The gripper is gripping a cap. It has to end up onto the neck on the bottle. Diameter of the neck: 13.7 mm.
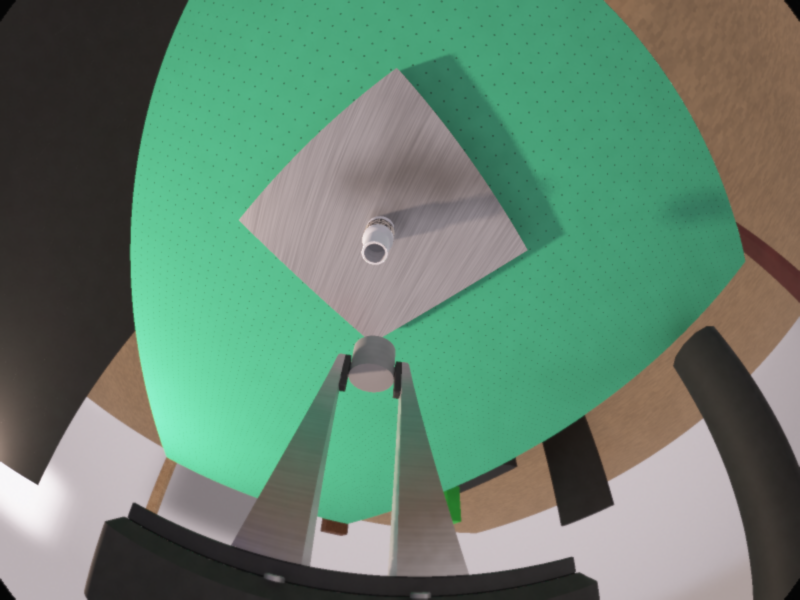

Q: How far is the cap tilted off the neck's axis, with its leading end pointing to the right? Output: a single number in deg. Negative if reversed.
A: +0.1
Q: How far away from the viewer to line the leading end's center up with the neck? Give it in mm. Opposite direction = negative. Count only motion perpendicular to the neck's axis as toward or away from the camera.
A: -22.8
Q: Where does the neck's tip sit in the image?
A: (374, 253)
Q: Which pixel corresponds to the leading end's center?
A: (374, 350)
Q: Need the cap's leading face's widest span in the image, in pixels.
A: 41 px
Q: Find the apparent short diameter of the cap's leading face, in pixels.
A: 29 px
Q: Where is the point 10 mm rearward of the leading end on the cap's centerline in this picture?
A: (372, 367)
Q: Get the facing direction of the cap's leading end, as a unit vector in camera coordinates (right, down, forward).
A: [0.04, -0.58, 0.81]
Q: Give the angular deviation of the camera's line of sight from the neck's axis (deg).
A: 28.0°
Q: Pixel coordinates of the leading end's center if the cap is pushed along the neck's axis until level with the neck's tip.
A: (382, 291)
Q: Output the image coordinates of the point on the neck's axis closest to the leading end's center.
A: (362, 306)
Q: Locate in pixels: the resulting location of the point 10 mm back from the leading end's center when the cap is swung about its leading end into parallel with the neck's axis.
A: (372, 367)
